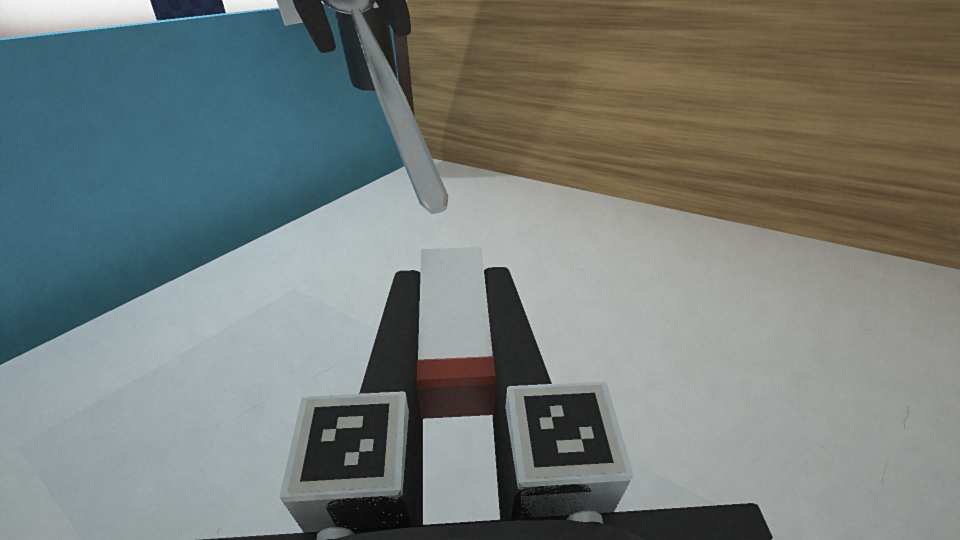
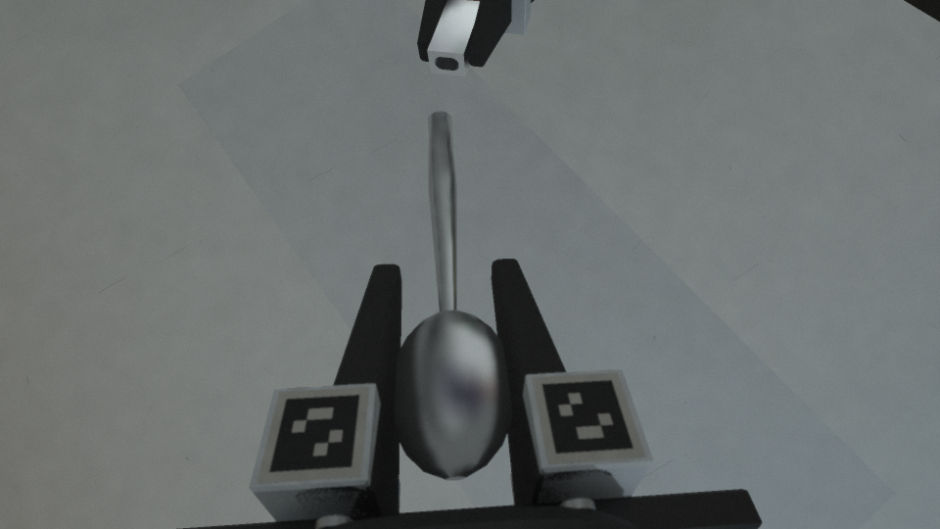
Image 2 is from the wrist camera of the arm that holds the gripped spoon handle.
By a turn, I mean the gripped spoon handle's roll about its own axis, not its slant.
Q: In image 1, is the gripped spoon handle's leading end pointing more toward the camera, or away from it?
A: toward
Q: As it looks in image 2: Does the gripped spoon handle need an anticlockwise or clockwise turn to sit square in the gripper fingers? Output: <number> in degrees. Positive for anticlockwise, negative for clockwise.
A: -5
